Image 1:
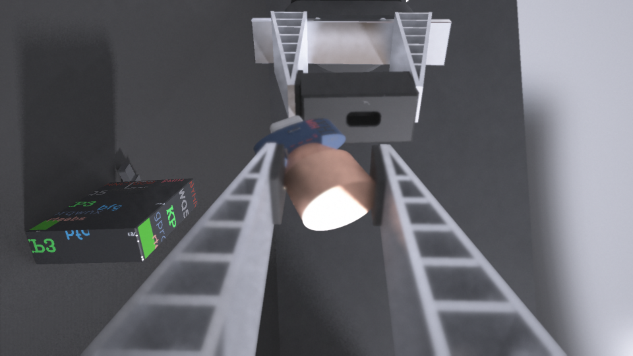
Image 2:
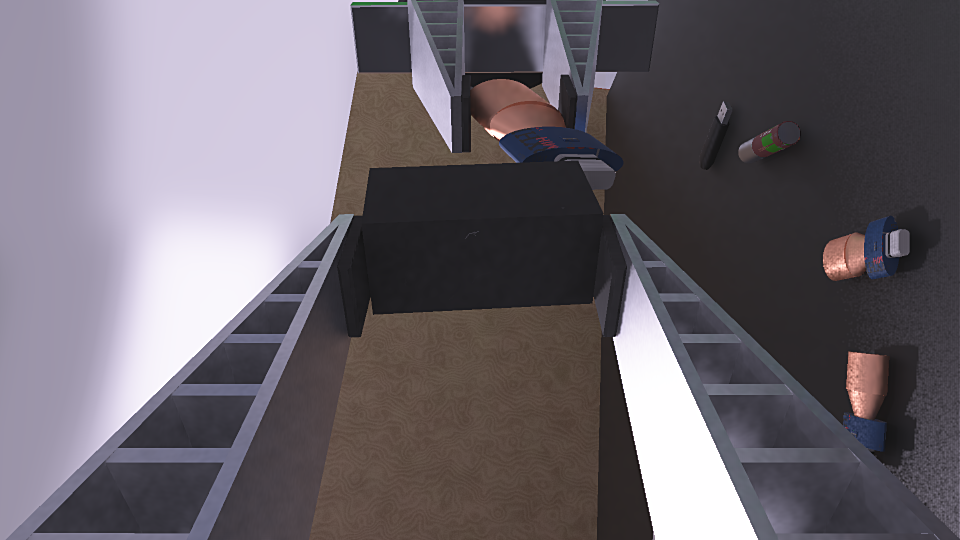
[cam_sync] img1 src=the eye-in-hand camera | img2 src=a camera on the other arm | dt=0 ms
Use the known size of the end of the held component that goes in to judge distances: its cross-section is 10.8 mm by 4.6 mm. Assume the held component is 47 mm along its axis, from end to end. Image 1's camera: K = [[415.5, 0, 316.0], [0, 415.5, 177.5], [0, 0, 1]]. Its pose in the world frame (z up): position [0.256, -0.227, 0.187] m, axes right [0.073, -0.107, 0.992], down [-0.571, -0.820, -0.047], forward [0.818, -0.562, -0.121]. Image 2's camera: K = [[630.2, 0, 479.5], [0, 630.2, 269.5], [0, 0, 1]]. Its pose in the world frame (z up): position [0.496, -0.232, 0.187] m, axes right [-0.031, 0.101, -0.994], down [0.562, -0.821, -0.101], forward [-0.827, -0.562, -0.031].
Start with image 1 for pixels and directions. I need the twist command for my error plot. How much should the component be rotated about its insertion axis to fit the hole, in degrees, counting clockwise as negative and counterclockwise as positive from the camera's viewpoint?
-11°
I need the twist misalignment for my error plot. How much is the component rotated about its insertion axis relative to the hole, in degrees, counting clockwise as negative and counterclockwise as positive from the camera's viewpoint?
11°
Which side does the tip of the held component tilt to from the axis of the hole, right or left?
Left
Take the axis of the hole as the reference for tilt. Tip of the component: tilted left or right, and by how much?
Left by 18°
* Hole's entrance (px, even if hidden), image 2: [468, 204]
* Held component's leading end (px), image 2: [594, 180]
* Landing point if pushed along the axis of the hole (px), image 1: [285, 117]
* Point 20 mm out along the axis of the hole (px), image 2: [462, 161]
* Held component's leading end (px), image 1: [285, 125]
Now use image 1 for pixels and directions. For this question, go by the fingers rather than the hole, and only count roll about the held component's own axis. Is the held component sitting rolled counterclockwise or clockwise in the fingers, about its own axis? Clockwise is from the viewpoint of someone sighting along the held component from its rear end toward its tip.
Counterclockwise
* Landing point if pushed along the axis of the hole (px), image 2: [600, 193]
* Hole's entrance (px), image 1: [363, 119]
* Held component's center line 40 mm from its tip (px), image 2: [512, 111]
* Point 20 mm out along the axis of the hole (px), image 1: [371, 148]
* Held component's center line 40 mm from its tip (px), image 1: [331, 190]
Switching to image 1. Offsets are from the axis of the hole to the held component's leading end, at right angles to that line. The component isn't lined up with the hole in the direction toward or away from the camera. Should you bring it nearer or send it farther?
Farther
